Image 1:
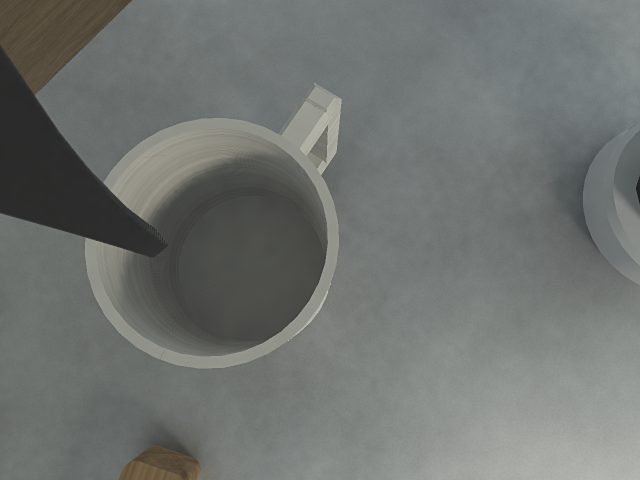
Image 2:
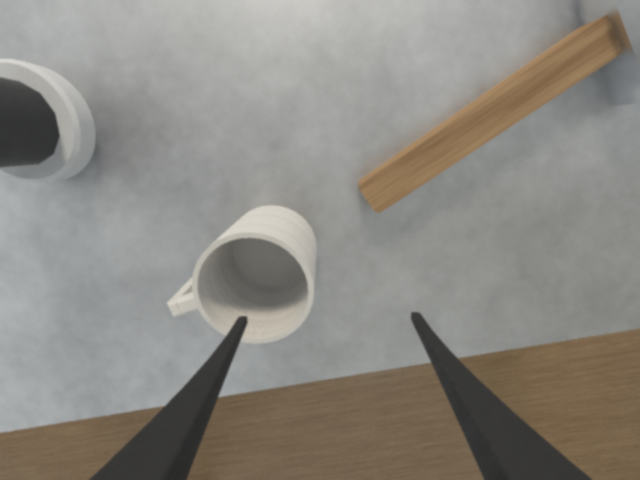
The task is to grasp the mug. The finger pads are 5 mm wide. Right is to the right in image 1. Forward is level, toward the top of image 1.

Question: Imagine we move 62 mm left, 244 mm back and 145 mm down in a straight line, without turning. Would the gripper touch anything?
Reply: Yes
